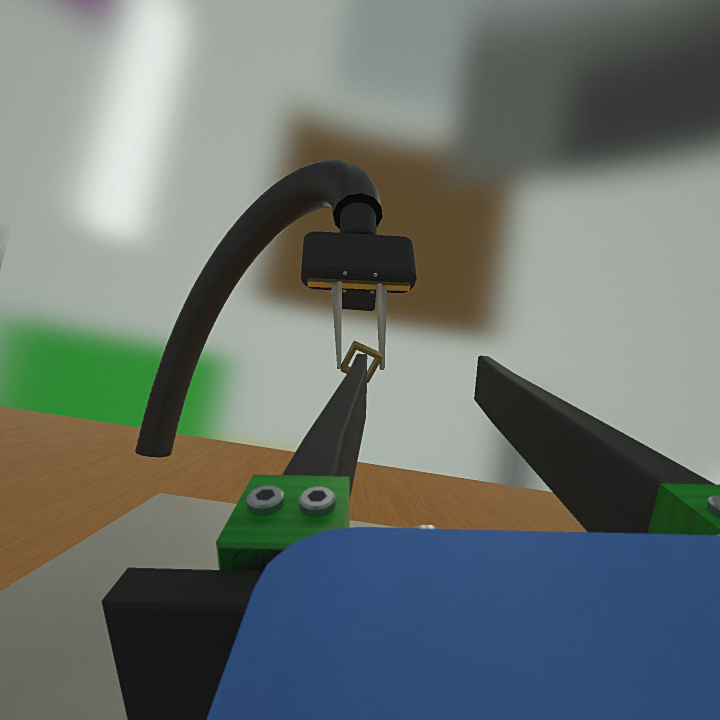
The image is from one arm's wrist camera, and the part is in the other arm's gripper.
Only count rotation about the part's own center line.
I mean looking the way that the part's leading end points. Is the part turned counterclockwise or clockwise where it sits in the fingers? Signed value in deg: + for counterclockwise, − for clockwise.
24

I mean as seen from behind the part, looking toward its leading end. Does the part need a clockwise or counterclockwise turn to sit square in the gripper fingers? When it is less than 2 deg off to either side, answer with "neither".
Clockwise
